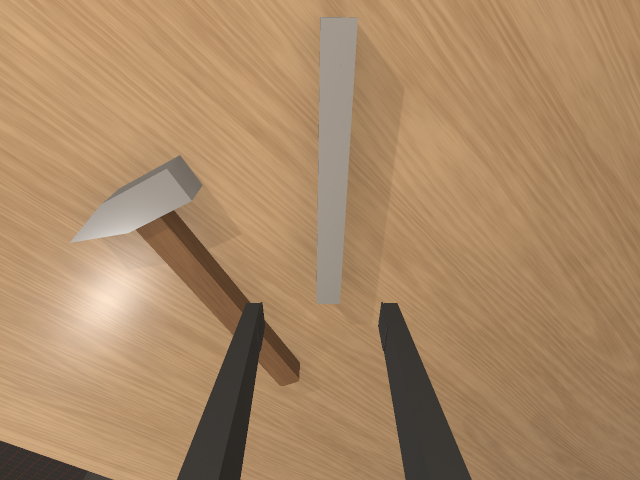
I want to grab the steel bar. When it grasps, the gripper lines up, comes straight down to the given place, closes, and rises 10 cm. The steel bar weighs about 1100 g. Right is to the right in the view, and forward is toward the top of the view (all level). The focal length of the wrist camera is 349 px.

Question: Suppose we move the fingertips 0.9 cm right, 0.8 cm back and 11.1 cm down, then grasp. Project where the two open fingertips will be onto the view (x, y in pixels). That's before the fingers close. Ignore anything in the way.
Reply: [296, 215] and [369, 215]

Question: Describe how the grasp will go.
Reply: The fingers miss it, and close on air.
